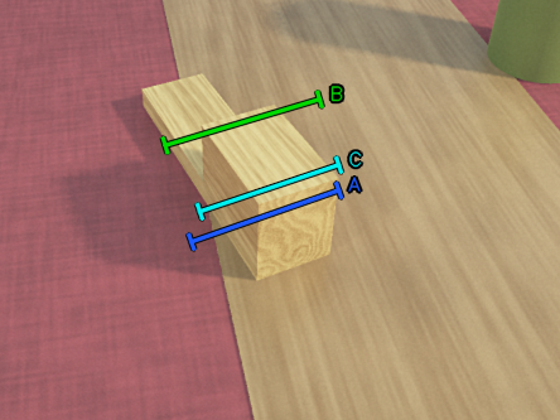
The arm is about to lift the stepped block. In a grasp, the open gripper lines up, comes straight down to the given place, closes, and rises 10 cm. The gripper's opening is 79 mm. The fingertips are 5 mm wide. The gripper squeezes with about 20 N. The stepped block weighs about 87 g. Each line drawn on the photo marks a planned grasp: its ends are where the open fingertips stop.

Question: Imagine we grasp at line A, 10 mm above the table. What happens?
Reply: It's held firmly, and lifts cleanly.
